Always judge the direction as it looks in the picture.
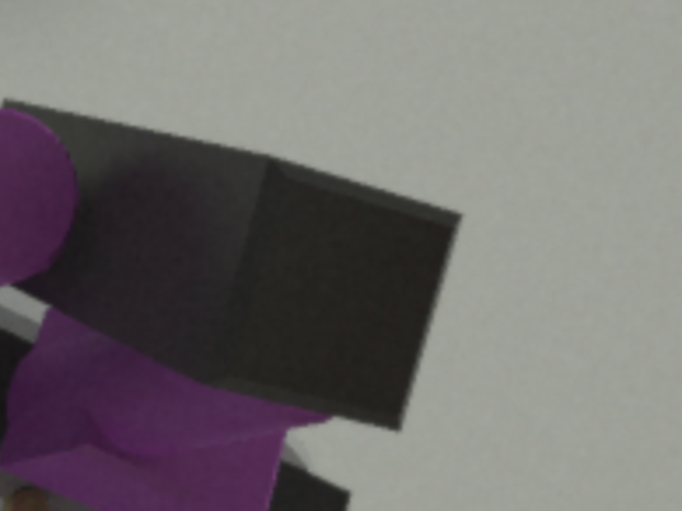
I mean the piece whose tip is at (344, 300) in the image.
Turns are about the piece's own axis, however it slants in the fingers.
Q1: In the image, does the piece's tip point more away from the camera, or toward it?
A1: toward
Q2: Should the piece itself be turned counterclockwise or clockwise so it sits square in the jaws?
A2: clockwise
